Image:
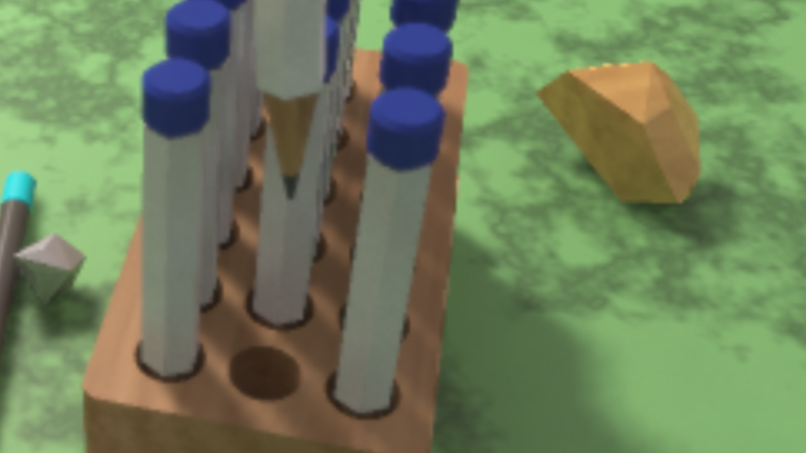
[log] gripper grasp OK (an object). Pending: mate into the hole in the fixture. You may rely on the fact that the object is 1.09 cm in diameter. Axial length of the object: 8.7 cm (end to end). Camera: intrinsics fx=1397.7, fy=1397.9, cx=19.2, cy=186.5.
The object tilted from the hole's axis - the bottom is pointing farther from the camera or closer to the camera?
Closer

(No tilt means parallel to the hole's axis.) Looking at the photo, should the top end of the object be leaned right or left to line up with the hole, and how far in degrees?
Right, 4.2°

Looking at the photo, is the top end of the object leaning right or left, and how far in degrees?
Left, 4.2°

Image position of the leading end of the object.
[290, 197]

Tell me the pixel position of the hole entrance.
[264, 373]

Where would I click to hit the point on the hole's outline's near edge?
[262, 401]

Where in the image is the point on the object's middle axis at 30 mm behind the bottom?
[290, 38]

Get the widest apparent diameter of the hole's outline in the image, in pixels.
74 px

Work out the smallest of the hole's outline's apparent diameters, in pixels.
55 px

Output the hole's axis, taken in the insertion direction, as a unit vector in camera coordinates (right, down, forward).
[0.06, 0.75, 0.66]

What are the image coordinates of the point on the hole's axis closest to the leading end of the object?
[280, 194]

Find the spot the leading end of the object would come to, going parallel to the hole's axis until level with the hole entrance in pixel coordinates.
[273, 376]

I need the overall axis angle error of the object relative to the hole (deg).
5.6 degrees
